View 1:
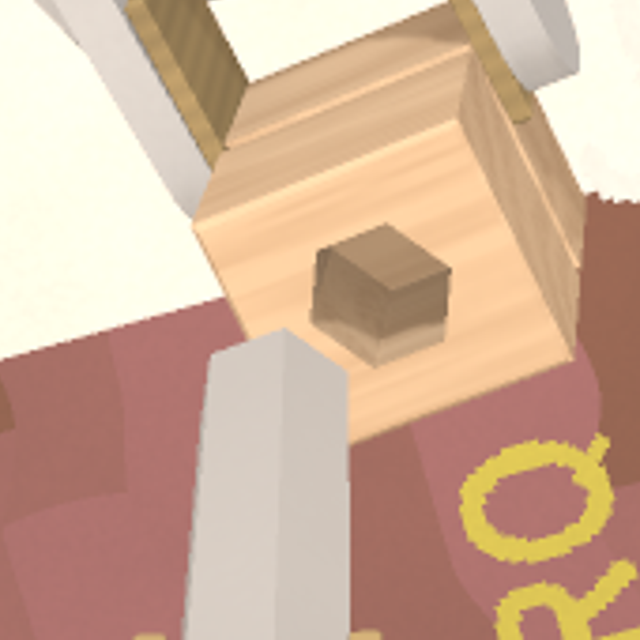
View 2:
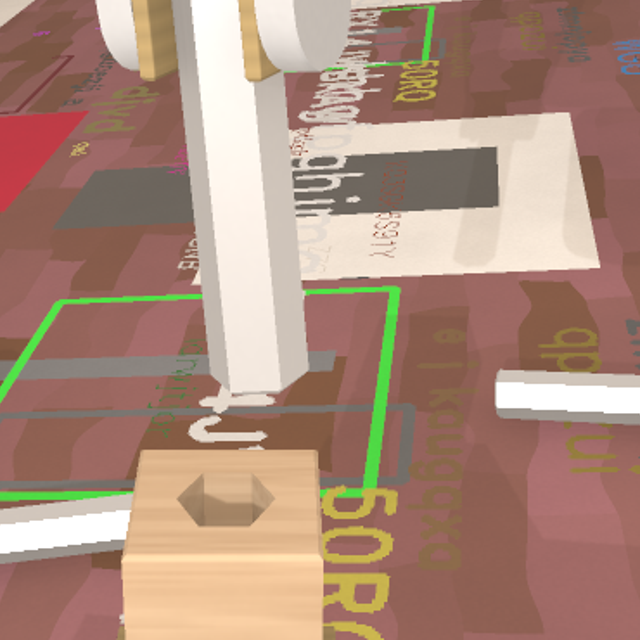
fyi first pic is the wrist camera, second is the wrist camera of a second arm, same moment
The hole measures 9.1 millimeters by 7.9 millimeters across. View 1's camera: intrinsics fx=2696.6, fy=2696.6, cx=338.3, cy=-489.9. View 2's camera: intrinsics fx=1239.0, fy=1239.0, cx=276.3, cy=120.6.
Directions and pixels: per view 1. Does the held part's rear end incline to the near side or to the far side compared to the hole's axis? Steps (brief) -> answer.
Leading end at (274, 393)
10 mm back along its center line: (269, 504)
If it were straight, that would be at (244, 492)
The difference has a component of 5.6 px to the far side
At about 18.41 px/mm, that's 5.6 / 18.41 = 0.3 mm
Its rear end leans asin(0.3 / 10) = 2° that way, so its leading end points to the near side
Final answer: Far side
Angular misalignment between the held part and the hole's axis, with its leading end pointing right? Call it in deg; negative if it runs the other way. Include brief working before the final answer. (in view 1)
Leading end at (274, 393)
10 mm back along its center line: (269, 504)
If it were straight, that would be at (244, 492)
The difference has a component of 27.1 px right
At about 20.25 px/mm, that's 27.1 / 20.25 = 1.3 mm
Its rear end leans asin(1.3 / 10) = 7° that way, so its leading end points left
Final answer: -7
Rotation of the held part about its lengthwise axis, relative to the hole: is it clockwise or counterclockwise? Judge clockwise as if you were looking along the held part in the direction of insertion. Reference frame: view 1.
Clockwise
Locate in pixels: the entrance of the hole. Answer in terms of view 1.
(380, 296)
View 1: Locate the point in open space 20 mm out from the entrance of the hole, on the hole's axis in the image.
(338, 473)
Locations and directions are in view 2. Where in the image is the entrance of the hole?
(226, 498)
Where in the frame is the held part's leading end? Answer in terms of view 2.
(260, 377)
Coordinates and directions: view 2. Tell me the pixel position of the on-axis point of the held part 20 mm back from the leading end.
(238, 152)
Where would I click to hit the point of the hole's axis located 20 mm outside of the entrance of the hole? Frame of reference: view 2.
(222, 303)
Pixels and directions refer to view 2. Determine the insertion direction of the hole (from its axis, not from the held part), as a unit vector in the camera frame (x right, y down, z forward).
[0.00, 0.94, 0.34]
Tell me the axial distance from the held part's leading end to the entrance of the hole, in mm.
14.4 mm
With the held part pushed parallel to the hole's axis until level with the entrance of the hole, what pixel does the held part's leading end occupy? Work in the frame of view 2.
(260, 518)
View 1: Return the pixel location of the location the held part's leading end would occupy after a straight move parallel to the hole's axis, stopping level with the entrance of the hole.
(310, 273)
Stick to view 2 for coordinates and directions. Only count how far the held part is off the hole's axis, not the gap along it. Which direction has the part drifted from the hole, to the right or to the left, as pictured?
It has drifted to the right.
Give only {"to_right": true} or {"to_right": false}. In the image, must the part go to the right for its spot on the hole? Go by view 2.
{"to_right": false}
